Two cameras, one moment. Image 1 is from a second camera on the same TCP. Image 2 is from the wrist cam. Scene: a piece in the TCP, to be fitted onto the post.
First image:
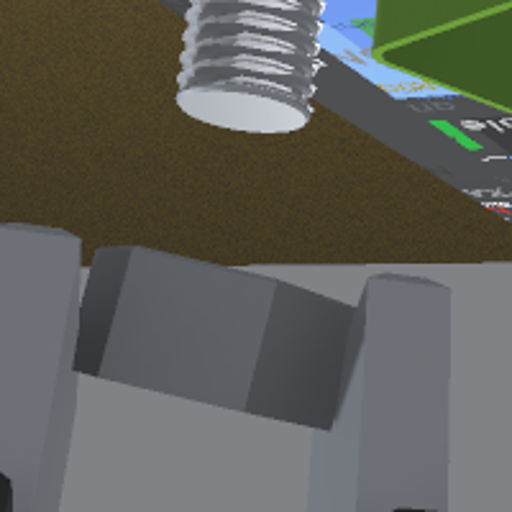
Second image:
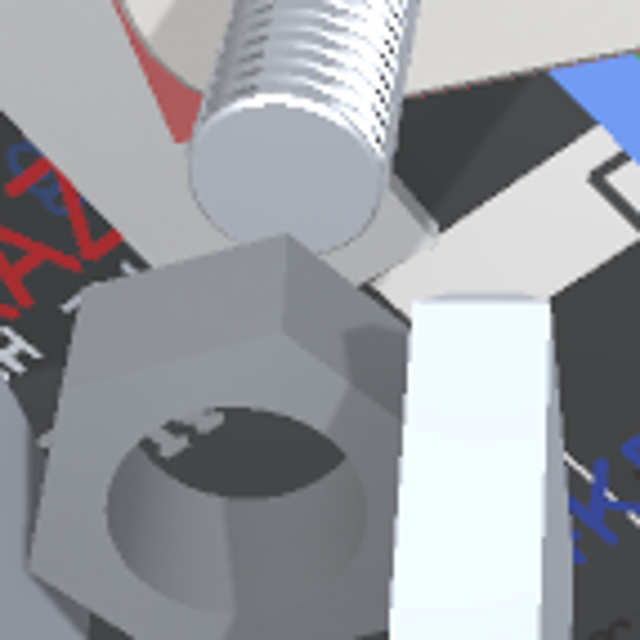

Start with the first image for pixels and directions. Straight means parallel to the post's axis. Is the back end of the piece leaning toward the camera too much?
No
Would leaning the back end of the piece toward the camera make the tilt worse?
No
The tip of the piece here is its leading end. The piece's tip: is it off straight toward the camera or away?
Toward, by 6.0°.
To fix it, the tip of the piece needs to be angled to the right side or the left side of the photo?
It needs to be angled to the left side.
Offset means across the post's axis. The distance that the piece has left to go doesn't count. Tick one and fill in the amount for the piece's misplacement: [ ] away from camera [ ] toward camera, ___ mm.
Toward camera, 3 mm
